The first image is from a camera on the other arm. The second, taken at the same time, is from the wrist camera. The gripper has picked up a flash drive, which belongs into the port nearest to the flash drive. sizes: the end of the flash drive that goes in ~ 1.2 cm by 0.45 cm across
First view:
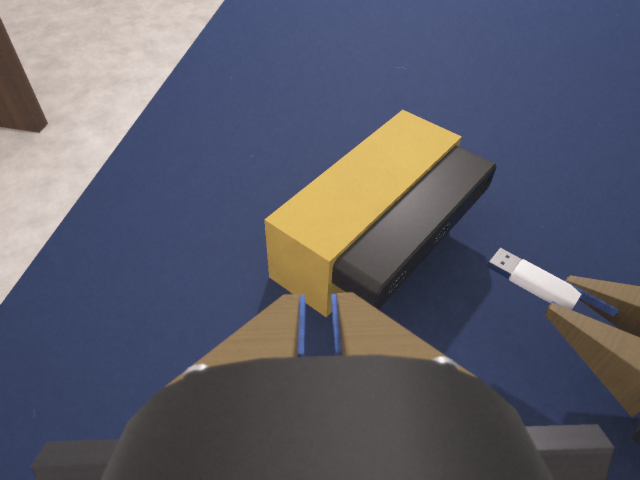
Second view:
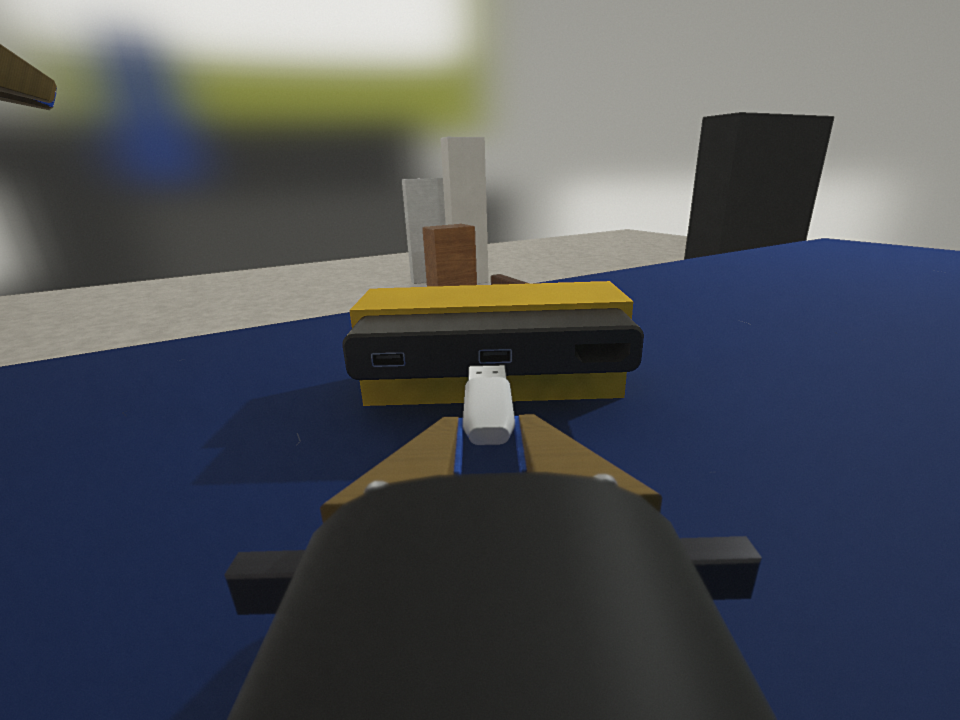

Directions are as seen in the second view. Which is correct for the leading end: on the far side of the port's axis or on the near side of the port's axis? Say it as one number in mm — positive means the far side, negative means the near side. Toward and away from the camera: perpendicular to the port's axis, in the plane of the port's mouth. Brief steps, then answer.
The second view: leading end at [487, 371], port at [495, 356]
The first view: leading end at [493, 257], port at [442, 232]
Let g be the gap along the axis, d the offset away from the second view's camera, and s the offset to the right in the second view
s ≈ -3.3 mm
In the second view it looks 5.1 mm out along the axis: 0.36 g + 0.93 d + 0.02 s = 5.1
In the first view it looks 27.3 mm out along the axis: 0.97 g + 0.17 d + 0.15 s = 27.3
Solving: g = 29.7 mm, d = -5.9 mm
Answer: -5.9
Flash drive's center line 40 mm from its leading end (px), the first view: [571, 300]
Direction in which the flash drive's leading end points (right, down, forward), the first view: [-0.77, -0.49, 0.41]
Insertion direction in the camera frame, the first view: [-0.77, -0.49, 0.41]
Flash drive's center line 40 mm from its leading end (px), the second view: [489, 431]
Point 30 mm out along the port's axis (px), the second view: [497, 387]
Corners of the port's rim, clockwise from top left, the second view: [479, 351], [510, 350], [510, 361], [480, 362]
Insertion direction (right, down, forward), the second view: [-0.01, -0.39, 0.92]
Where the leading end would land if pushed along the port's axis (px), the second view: [486, 342]
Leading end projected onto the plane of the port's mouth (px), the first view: [441, 228]
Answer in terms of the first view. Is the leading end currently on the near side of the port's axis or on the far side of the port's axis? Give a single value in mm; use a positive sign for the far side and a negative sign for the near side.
-6.6
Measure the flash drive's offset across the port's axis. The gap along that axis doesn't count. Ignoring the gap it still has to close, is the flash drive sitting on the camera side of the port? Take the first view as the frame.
Yes
